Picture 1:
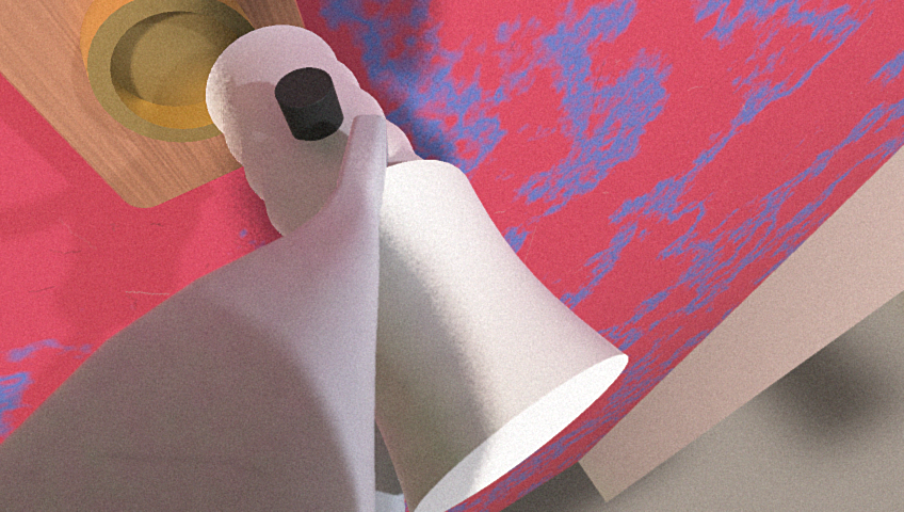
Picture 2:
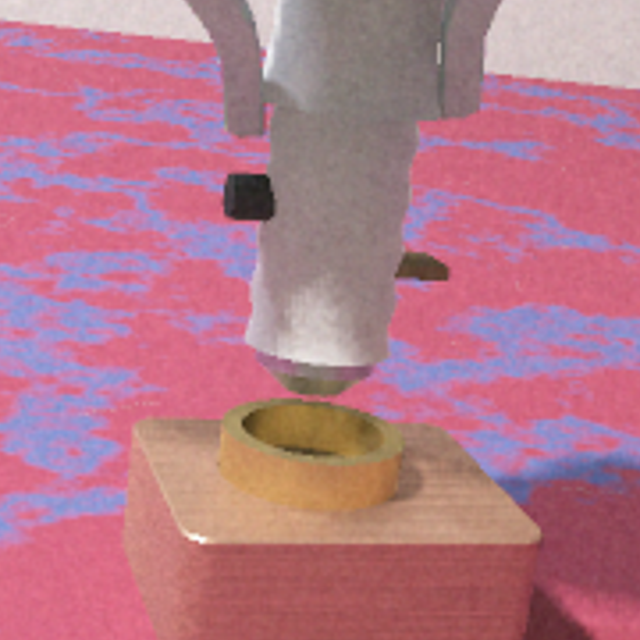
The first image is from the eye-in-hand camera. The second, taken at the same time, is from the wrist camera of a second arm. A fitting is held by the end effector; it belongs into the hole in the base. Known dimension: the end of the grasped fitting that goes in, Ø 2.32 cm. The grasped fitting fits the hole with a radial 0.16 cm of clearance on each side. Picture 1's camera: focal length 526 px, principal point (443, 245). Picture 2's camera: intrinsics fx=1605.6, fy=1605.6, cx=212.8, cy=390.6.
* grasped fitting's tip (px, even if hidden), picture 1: (261, 69)
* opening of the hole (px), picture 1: (185, 74)
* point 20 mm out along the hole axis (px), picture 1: (213, 133)
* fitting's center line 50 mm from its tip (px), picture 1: (375, 228)
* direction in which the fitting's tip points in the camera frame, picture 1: [-0.54, -0.69, 0.48]
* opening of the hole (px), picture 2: (313, 430)
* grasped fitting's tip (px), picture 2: (311, 388)
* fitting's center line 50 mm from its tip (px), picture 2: (344, 127)
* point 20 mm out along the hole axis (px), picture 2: (326, 326)
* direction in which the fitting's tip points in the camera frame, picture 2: [-0.10, 0.95, 0.28]
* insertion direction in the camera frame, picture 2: [-0.10, 0.94, 0.33]
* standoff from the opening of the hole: 3.1 mm
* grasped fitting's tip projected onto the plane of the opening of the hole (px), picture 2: (309, 403)
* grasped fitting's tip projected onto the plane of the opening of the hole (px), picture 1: (256, 61)
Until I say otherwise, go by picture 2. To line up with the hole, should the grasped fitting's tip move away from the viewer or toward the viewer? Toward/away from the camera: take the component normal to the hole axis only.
toward
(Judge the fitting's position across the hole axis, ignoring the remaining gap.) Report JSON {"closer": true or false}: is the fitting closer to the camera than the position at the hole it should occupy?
{"closer": false}
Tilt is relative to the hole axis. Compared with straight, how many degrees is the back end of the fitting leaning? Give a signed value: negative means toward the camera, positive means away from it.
+3°
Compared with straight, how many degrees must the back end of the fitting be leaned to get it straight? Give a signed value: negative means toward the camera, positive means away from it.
-3°
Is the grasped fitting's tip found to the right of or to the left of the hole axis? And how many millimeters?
left, 1.4 mm
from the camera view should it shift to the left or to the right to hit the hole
to the right
